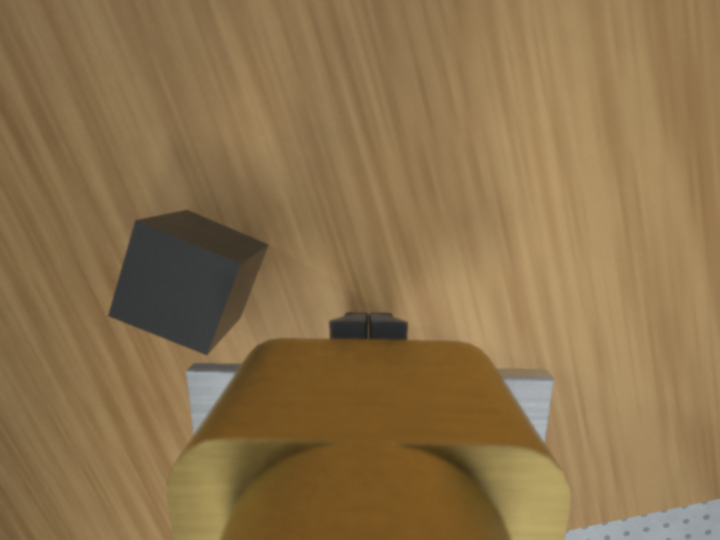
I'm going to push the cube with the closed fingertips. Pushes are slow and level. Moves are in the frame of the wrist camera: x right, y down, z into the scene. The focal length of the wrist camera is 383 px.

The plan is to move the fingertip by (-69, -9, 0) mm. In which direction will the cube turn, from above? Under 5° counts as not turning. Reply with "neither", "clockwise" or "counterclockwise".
clockwise
